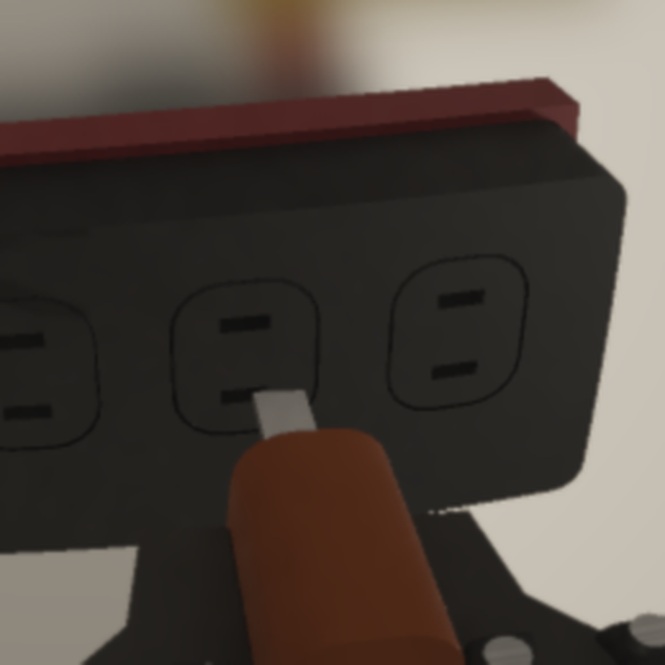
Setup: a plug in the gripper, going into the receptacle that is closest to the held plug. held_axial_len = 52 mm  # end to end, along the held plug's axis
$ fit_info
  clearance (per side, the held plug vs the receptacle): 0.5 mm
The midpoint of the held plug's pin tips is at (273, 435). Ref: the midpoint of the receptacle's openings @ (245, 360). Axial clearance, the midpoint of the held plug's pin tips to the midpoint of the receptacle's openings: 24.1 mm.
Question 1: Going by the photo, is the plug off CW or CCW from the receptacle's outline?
It's off 5° CW.
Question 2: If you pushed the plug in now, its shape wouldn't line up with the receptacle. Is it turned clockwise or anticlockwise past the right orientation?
It's turned clockwise past it.
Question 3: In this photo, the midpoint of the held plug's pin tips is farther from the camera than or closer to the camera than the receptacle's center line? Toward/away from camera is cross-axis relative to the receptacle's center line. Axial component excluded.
closer
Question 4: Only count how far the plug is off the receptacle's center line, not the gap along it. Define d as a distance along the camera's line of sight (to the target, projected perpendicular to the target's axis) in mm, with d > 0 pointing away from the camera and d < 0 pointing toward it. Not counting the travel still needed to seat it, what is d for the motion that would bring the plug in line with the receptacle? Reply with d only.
4.4
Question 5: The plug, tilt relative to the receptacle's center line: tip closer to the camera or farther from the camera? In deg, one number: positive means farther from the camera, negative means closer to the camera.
1
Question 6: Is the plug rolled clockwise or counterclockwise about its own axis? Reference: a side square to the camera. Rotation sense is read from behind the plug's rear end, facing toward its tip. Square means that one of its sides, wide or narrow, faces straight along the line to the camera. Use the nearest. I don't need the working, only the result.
clockwise
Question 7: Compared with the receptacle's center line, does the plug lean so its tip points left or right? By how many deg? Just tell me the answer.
0°
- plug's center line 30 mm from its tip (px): (316, 603)
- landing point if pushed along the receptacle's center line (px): (246, 334)
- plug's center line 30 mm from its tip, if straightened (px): (316, 605)
